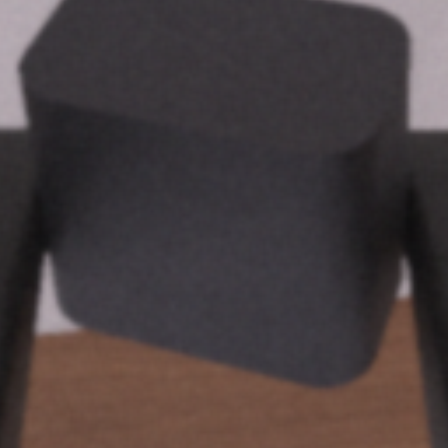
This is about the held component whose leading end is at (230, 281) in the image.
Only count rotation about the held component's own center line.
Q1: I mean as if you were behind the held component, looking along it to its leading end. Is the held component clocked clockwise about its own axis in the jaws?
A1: Yes
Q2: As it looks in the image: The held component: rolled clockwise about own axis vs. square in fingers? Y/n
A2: Yes
